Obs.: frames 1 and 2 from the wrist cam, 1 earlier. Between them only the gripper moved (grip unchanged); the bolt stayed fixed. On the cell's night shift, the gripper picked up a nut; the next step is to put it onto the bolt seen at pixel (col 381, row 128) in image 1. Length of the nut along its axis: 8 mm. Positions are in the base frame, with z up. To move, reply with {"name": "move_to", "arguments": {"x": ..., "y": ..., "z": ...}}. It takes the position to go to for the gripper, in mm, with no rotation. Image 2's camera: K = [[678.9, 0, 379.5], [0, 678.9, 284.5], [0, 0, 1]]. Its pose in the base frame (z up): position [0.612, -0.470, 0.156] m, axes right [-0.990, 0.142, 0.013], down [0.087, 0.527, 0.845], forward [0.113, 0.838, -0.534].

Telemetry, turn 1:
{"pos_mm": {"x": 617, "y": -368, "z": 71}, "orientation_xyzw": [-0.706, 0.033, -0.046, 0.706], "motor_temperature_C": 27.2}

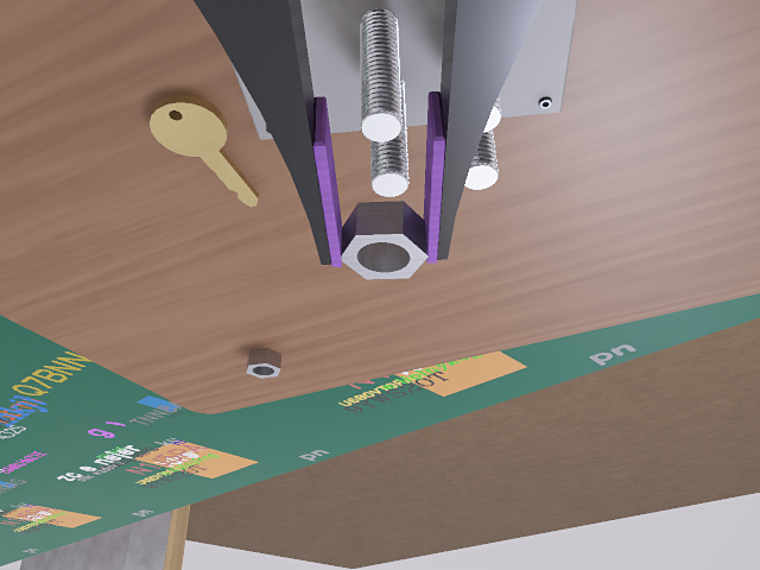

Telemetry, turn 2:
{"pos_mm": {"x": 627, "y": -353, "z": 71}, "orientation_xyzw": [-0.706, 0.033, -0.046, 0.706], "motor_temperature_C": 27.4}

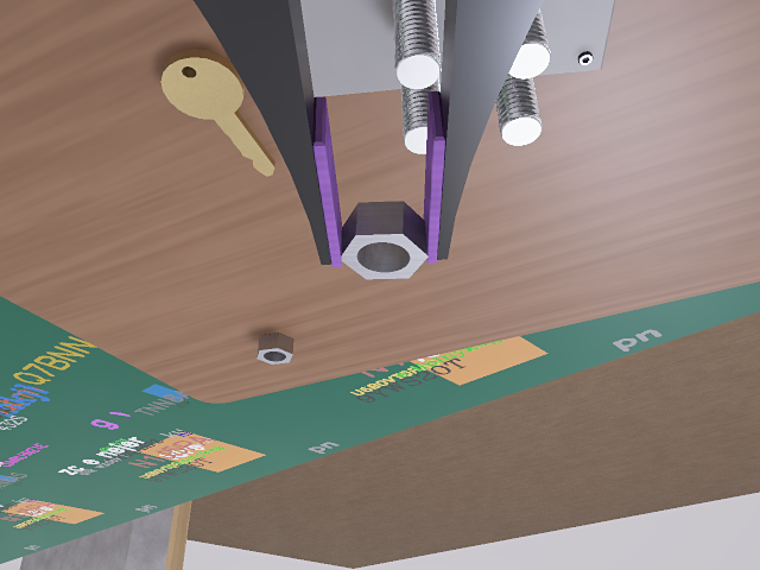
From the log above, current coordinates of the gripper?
{"x": 627, "y": -353, "z": 71}
